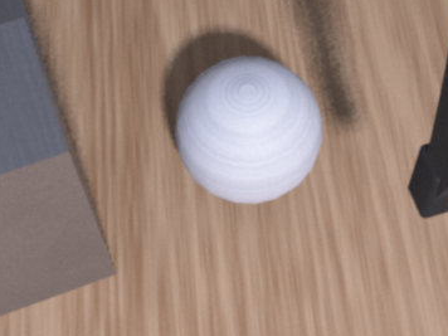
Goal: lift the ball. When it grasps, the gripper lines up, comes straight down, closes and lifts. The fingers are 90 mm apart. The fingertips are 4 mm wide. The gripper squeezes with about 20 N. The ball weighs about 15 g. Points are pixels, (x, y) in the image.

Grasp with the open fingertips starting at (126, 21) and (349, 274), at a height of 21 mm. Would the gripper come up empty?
No
